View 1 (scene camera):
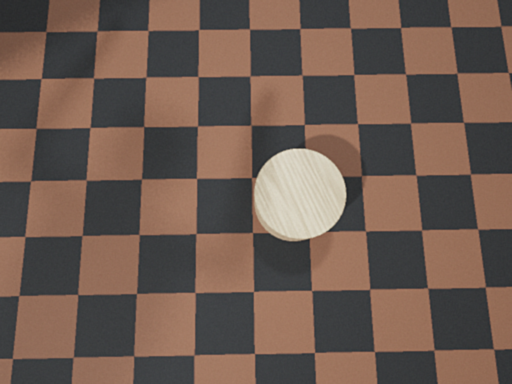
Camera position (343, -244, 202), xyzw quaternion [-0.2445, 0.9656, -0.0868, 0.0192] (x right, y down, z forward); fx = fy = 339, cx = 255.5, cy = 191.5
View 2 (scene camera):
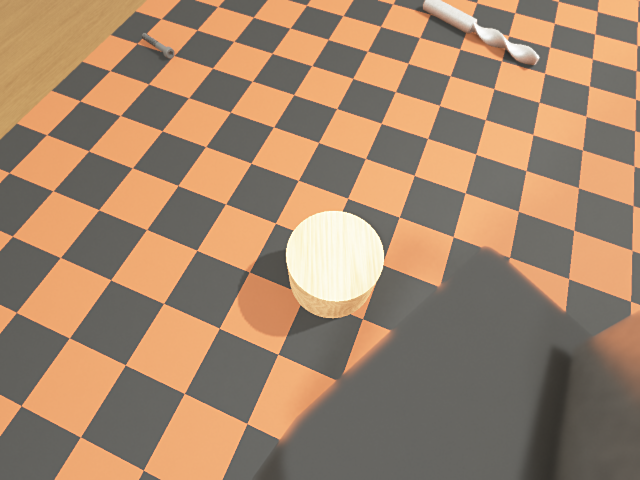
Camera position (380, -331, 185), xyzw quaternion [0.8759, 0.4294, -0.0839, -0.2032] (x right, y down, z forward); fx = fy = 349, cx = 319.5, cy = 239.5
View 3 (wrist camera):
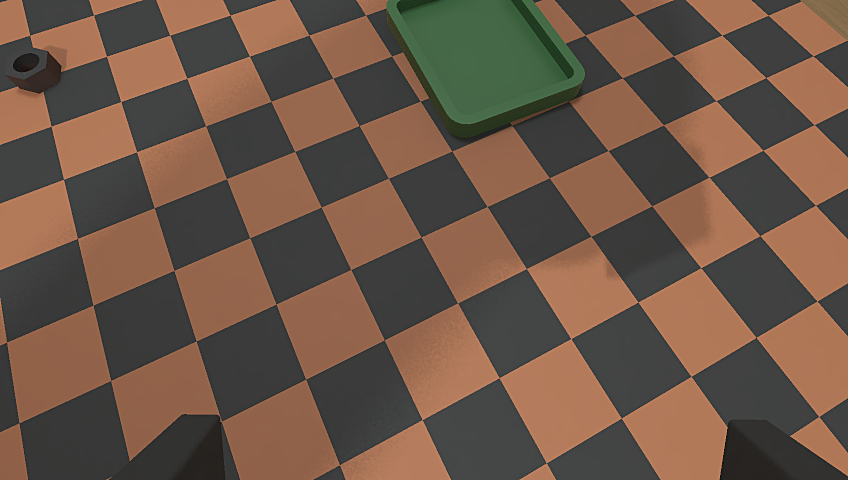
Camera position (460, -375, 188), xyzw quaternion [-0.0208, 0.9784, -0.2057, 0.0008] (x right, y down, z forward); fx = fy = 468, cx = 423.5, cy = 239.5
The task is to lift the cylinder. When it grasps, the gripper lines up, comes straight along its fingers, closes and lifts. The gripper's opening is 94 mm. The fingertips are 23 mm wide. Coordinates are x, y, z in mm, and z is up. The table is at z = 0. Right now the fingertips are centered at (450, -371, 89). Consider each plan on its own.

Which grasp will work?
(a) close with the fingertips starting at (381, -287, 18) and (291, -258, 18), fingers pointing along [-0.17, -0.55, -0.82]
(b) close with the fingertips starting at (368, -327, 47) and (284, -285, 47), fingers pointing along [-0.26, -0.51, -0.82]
(a)
